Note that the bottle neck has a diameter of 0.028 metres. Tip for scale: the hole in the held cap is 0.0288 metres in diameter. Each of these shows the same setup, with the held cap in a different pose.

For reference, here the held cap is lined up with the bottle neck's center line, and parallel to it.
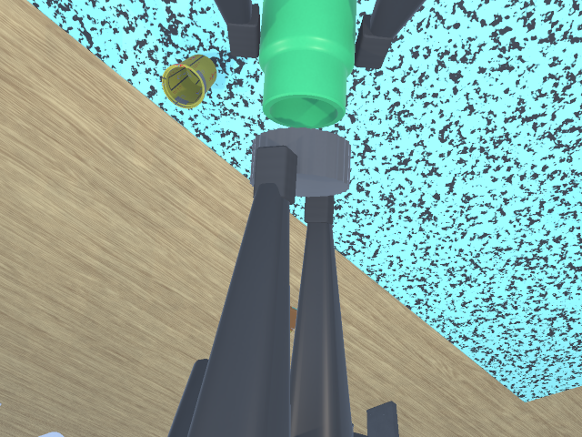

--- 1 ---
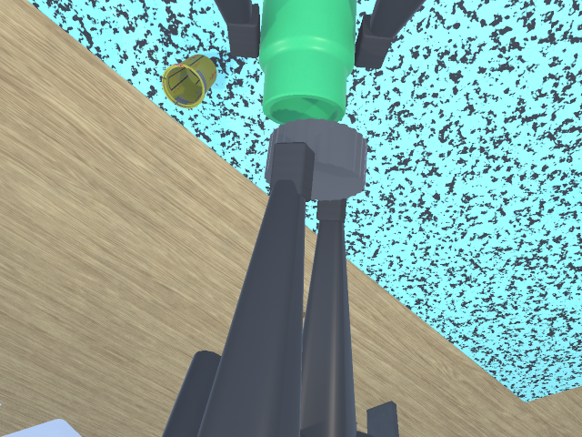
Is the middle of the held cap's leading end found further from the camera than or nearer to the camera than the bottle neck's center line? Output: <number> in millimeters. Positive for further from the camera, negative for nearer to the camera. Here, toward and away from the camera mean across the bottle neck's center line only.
0
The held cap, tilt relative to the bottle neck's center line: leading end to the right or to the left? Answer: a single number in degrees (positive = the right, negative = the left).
2.9
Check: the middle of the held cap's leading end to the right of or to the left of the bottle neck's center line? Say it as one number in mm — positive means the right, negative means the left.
5
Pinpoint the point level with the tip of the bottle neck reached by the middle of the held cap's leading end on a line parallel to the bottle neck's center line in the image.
(319, 114)

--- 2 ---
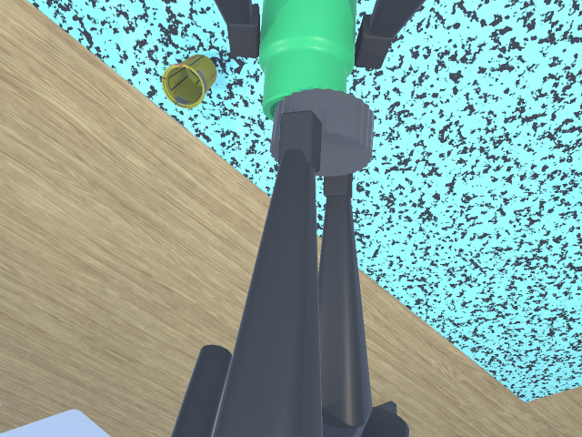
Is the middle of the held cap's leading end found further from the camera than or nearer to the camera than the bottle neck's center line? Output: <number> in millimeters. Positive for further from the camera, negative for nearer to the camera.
-2
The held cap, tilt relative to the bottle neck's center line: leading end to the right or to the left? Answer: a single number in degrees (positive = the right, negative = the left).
2.5
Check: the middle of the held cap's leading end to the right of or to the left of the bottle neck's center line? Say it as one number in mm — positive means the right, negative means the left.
7
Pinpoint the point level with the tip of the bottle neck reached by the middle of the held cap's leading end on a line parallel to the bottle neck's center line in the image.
(323, 111)

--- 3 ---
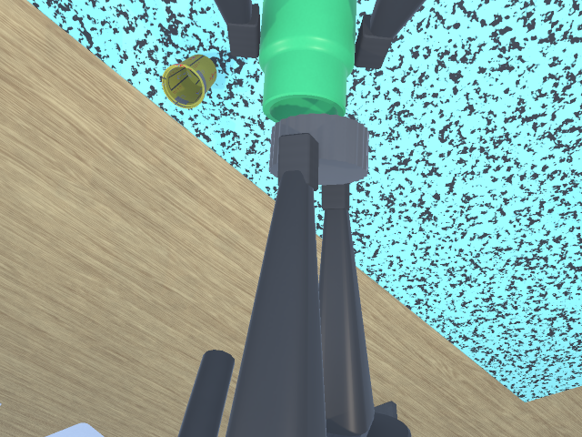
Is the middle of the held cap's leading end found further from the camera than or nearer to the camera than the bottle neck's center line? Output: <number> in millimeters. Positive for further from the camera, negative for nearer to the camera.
1
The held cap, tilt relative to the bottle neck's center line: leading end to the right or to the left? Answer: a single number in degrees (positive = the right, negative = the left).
0.0
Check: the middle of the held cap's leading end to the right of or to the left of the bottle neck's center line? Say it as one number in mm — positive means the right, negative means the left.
6
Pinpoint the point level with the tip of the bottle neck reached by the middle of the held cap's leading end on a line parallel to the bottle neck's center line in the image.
(320, 115)

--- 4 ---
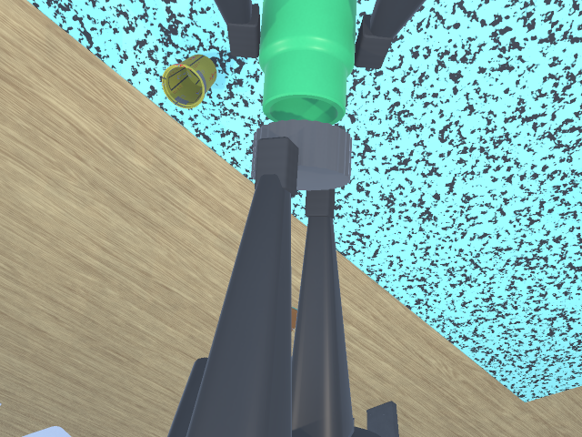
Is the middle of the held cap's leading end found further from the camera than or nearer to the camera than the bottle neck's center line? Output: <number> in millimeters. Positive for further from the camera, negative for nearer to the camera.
0
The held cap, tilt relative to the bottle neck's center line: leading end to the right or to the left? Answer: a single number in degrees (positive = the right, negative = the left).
0.1
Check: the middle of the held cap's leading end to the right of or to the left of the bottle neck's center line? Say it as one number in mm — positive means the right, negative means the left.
0
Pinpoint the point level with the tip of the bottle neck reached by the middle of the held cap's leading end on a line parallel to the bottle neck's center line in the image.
(304, 113)

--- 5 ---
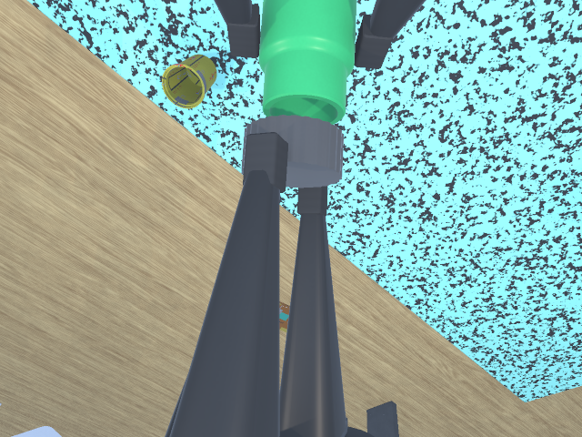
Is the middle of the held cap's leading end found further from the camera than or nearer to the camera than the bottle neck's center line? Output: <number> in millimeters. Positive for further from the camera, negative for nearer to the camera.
-2
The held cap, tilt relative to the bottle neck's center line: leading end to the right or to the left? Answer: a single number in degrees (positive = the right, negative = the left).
0.0
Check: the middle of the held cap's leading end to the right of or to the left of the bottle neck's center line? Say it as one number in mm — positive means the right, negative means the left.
-3
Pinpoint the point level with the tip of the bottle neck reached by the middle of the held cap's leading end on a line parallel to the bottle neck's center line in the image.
(295, 110)

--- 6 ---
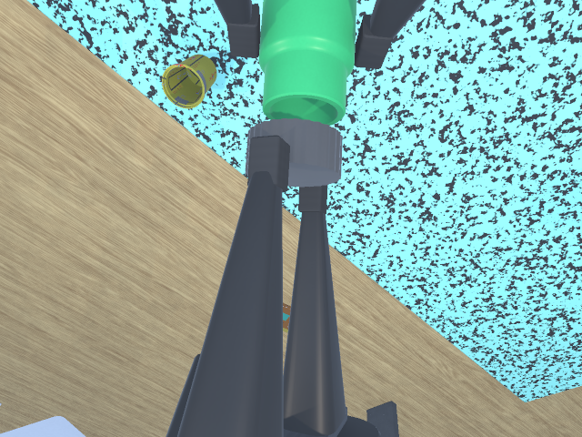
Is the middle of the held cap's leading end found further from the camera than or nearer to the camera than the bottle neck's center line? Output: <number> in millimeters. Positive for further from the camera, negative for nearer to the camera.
4
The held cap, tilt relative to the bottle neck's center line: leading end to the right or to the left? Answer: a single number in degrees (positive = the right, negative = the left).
-0.2
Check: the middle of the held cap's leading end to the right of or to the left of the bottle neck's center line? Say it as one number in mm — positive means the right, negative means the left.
-2
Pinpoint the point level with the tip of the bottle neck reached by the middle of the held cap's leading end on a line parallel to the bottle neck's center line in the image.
(296, 117)
